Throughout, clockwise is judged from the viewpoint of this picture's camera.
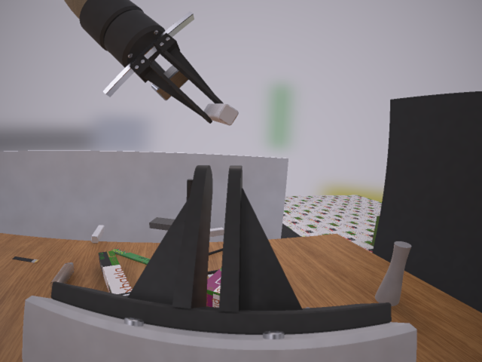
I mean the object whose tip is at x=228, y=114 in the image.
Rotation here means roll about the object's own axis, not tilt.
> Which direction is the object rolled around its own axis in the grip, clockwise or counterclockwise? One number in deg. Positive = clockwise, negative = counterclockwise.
-14
